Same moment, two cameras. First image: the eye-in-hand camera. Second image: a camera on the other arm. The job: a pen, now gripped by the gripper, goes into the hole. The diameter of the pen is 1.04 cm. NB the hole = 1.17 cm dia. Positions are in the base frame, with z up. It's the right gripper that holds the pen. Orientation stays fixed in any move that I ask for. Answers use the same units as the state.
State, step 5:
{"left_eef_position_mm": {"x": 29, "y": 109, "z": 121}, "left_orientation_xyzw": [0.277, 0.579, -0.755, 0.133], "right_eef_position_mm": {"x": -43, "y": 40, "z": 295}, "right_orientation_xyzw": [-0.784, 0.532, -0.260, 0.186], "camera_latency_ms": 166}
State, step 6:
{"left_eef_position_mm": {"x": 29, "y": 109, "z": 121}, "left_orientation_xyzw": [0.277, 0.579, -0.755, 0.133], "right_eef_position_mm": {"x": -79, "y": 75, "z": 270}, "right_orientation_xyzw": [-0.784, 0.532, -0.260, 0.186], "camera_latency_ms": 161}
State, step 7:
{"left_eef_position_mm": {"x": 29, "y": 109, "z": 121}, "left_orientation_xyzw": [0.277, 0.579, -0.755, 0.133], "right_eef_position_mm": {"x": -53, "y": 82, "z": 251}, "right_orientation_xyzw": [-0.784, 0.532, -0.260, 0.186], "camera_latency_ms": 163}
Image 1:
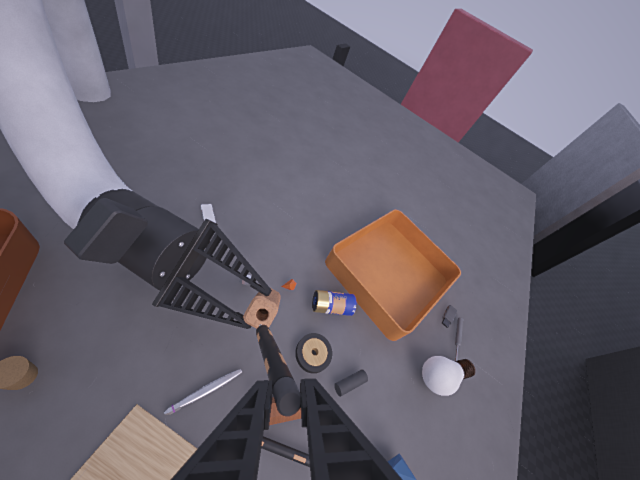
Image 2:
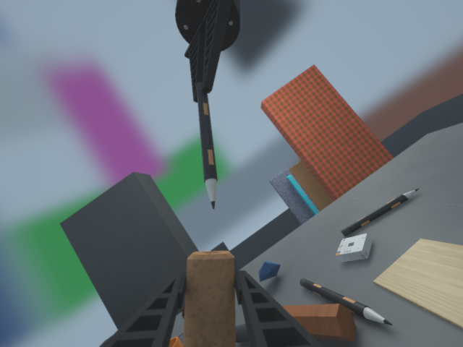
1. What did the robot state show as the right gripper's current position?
{"x": -53, "y": 82, "z": 251}
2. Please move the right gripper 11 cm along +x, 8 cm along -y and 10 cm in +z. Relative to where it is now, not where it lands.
{"x": 110, "y": -80, "z": 100}
